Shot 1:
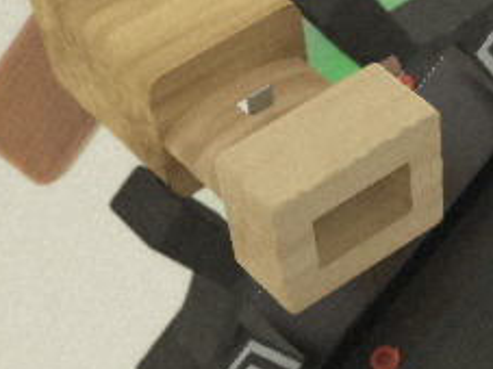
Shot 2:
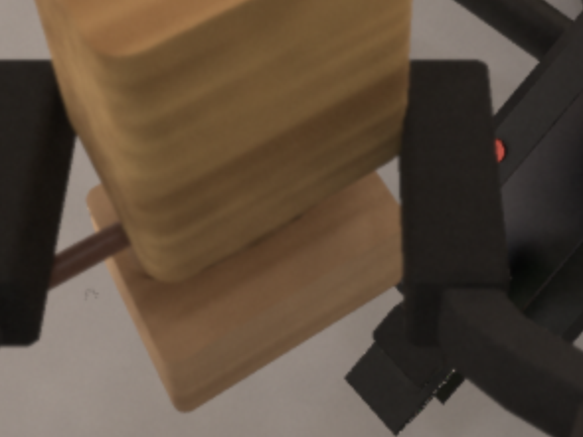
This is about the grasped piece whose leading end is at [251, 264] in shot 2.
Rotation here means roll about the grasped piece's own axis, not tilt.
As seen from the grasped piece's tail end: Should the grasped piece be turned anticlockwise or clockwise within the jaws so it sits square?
Clockwise
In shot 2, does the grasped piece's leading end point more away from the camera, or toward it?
Away
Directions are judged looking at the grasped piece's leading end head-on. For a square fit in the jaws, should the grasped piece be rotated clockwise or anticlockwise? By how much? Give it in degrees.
31° anticlockwise
